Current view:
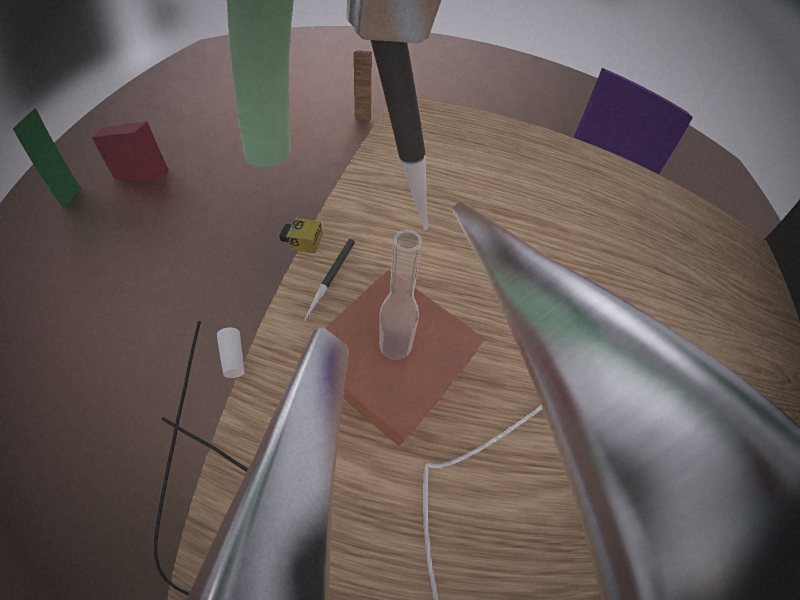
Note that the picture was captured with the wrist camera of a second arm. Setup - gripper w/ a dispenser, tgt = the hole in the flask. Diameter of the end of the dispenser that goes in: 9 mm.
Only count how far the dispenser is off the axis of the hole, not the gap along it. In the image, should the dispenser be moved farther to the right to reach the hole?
No
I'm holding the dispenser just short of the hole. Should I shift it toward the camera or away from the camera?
I should shift it away from the camera.
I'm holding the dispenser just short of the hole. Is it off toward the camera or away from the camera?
It's off toward the camera.
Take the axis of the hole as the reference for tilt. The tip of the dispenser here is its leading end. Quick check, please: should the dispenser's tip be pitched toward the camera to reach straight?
Yes
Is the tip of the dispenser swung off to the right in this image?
Yes.
